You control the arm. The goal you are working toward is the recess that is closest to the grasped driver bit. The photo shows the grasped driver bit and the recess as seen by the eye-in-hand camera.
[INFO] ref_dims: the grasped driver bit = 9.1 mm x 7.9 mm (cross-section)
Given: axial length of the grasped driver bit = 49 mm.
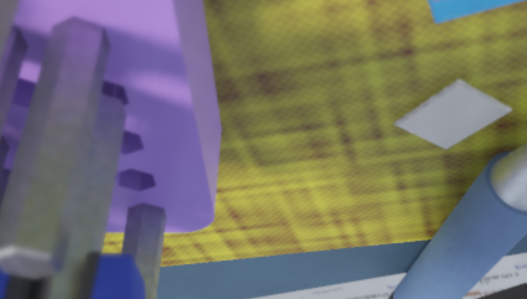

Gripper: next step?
It's lined up and straight, so push it straight in.
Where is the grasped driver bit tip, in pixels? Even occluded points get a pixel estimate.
(101, 105)
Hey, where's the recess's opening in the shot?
(103, 94)
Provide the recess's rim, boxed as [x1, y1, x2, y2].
[77, 78, 128, 110]
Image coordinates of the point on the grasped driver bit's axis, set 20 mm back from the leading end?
(80, 208)
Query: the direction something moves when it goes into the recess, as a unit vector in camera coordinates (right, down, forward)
[0.01, -0.83, 0.56]
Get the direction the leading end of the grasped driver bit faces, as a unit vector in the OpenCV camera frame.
[0.01, -0.83, 0.56]
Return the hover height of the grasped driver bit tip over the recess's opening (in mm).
2
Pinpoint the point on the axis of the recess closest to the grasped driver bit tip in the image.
(101, 105)
